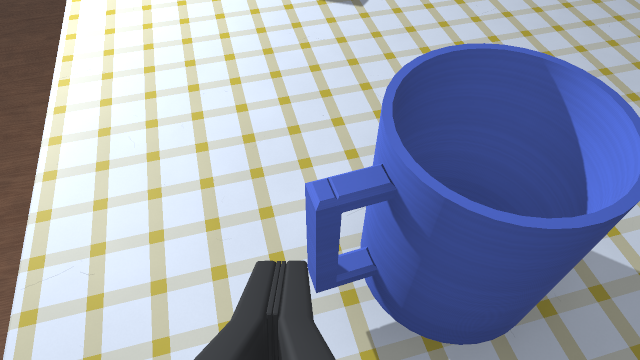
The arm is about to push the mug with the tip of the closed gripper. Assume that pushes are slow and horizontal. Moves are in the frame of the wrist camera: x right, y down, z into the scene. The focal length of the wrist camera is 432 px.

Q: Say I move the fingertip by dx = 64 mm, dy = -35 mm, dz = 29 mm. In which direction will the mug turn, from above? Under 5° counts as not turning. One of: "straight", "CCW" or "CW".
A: straight

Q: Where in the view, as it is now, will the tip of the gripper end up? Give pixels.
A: [462, 175]

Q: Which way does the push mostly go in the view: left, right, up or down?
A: right

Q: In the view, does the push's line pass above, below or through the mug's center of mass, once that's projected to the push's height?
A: Through it

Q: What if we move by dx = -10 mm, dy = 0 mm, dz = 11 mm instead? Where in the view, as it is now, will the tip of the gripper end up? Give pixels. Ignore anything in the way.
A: [253, 283]

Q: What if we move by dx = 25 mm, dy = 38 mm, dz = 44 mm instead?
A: [353, 359]

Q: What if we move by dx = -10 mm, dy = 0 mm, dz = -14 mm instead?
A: [241, 306]

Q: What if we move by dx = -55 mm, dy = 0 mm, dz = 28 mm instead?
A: [138, 272]

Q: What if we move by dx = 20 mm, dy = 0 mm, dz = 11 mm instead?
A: [346, 284]

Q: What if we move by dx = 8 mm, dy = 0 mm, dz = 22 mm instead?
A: [311, 275]

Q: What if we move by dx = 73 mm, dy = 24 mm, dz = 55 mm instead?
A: [464, 314]
